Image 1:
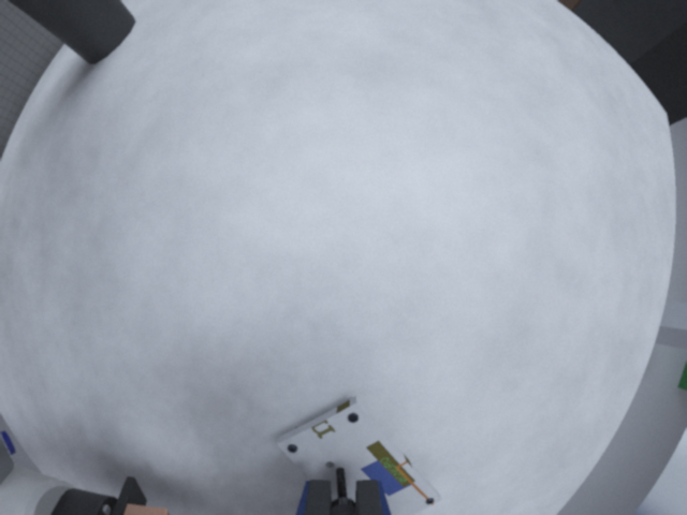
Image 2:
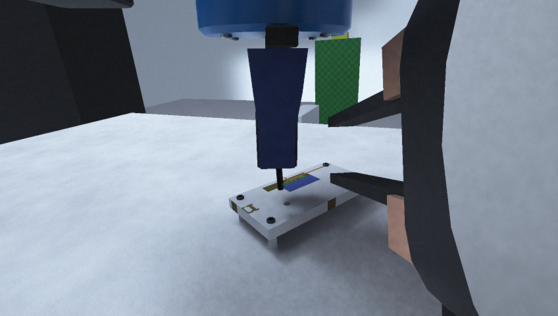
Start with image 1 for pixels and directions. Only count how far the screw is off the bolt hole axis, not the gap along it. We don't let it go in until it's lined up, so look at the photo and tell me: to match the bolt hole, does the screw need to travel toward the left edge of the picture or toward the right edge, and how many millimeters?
Toward the left edge, 4.9 mm
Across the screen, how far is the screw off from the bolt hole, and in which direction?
4.9 mm to the right
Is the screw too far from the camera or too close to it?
Too close to the camera, by 3.4 mm.
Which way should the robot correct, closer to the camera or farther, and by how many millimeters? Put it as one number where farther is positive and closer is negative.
+3.4 mm
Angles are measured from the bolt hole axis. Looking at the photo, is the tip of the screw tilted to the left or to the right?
To the left.
